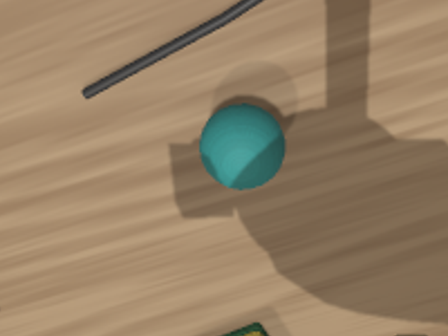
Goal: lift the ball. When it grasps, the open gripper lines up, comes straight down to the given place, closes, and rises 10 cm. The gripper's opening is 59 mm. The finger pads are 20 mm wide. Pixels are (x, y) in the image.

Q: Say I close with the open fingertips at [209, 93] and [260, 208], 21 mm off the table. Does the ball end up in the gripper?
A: Yes.
